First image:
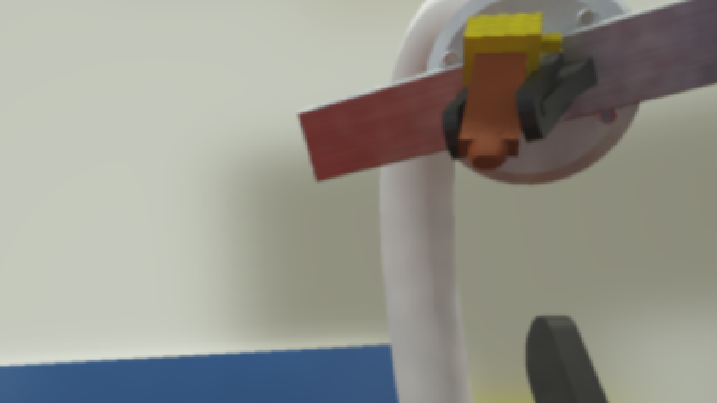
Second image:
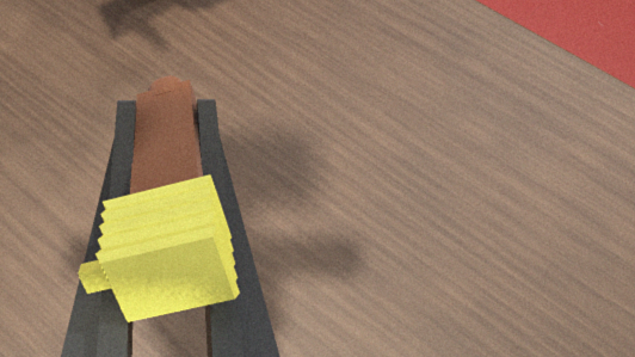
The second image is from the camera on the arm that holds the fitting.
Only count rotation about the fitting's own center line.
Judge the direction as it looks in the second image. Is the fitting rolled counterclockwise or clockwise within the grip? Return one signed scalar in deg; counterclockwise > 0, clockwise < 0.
16

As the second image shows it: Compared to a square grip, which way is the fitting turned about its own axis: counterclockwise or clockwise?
counterclockwise

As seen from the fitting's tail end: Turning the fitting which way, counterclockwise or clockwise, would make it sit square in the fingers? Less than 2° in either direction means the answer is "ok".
clockwise
